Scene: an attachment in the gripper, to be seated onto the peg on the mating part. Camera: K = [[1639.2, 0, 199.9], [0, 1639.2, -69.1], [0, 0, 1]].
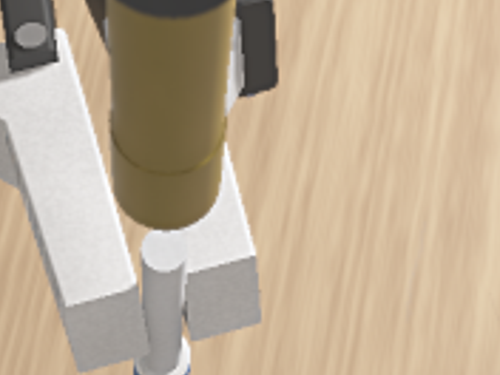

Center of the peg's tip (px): [164, 249]
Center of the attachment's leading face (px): [166, 179]
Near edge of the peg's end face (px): [163, 271]
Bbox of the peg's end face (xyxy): [141, 227, 187, 271]
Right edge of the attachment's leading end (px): [220, 181]
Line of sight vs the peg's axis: 19.3 deg
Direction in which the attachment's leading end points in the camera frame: [-0.03, 0.50, 0.86]
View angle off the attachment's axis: 21.7 deg
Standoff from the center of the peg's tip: 22.0 mm
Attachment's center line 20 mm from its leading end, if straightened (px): [168, 101]
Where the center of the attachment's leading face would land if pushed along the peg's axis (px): [164, 249]

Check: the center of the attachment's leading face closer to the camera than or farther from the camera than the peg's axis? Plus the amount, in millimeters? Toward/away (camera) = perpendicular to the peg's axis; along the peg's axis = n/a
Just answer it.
0.1 mm closer
